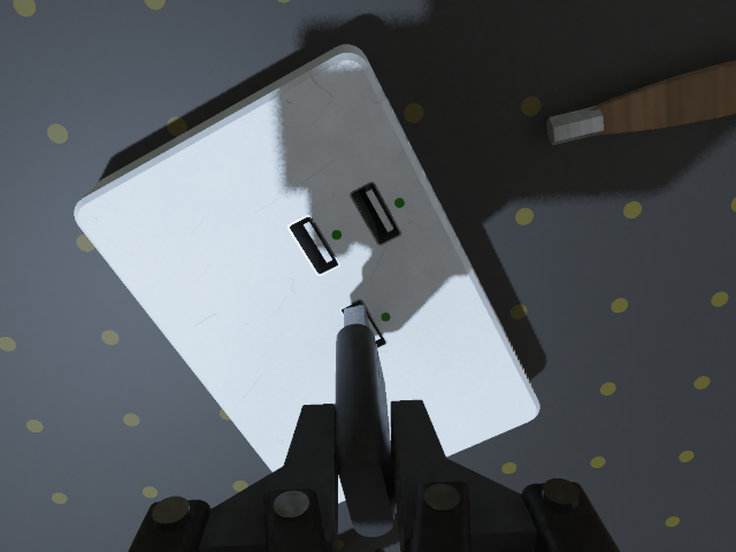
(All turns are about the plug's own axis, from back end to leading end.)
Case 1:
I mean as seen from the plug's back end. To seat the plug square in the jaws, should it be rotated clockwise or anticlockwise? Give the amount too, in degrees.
Clockwise, 9.2 deg
